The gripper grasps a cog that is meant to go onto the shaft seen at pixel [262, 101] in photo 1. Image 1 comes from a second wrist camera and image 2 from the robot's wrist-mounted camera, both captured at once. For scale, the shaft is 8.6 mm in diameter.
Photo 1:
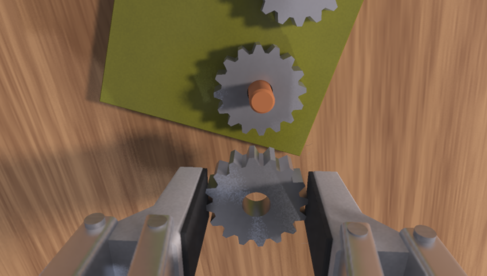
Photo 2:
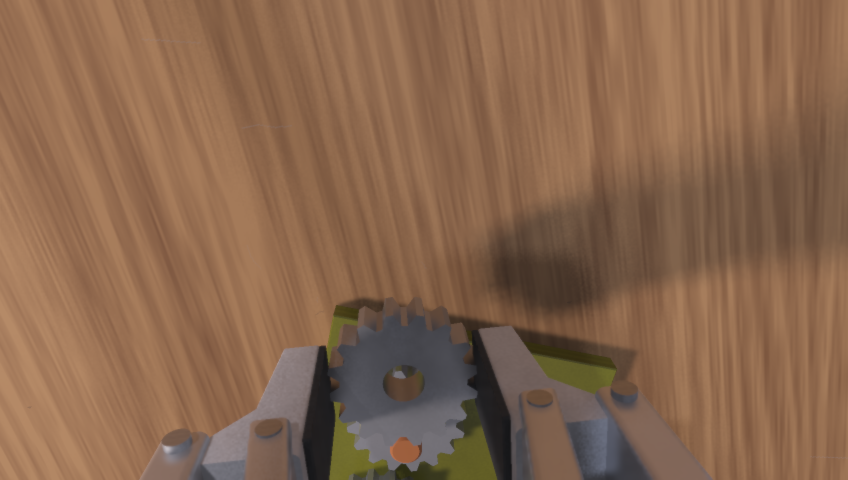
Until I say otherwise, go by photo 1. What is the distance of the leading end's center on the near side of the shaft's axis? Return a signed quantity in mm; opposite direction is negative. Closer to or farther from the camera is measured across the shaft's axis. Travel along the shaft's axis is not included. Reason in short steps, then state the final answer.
Photo 1: leading end at (256, 189), shaft at (262, 101)
Photo 2: leading end at (402, 361), shaft at (405, 451)
Let g be the gap along the axis, d the offset away from photo 1's camera, and s the offset to the right in photo 1
s ≈ -6.2 mm
In photo 1 it looks 29.4 mm out along the axis: 0.29 g + 0.95 d + 0.09 s = 29.4
In photo 2 it looks -20.0 mm out along the axis: 0.64 g - 0.75 d + 0.18 s = -20.0
Solving: g = 5.5 mm, d = 29.9 mm
So: -29.9

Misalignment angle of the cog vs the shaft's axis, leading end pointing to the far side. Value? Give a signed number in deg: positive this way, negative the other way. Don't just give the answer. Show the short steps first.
Leading end at (256, 189)
10 mm back along its center line: (256, 206)
If it were straight, that would be at (257, 206)
The difference has a component of 0.2 px to the near side
At about 2.61 px/mm, that's 0.2 / 2.61 = 0.1 mm
Its rear end leans asin(0.1 / 10) = 1° that way, so its leading end points to the far side
So: 1

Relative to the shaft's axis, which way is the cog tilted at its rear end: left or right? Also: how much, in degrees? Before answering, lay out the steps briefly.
Leading end at (256, 189)
10 mm back along its center line: (256, 206)
If it were straight, that would be at (257, 206)
The difference has a component of 1.4 px left
At about 3.09 px/mm, that's 1.4 / 3.09 = 0.5 mm
Its rear end leans asin(0.5 / 10) = 3° that way, so its leading end points right
So: left, 3°
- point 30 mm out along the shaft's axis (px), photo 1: (270, 137)
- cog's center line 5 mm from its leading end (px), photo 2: (403, 372)
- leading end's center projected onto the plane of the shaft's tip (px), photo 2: (402, 349)
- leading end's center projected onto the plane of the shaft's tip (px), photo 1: (255, 181)

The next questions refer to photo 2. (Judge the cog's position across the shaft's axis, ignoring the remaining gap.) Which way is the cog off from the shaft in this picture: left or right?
left

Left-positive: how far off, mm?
1.3 mm
